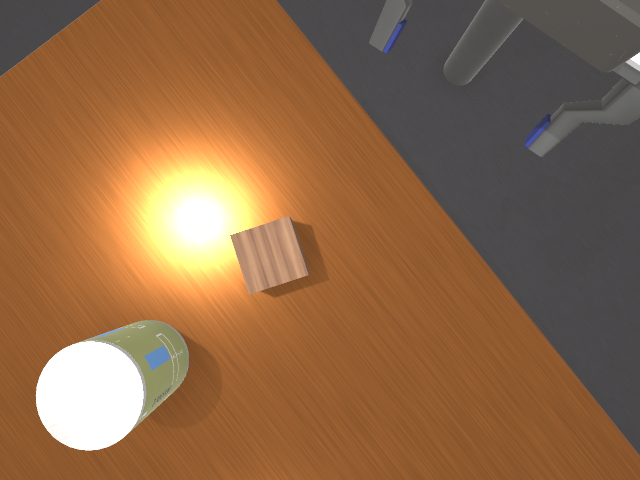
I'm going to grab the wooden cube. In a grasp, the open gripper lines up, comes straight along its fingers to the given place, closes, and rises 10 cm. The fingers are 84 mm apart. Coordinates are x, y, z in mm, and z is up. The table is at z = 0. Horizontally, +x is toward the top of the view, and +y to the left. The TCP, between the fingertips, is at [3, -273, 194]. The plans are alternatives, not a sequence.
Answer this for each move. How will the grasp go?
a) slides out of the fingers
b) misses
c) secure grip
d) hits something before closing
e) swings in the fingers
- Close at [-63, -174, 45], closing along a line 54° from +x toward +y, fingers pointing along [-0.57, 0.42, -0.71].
a
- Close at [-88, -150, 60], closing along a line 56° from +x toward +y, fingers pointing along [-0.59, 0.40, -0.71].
b
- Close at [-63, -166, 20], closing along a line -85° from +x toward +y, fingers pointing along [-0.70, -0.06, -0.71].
c
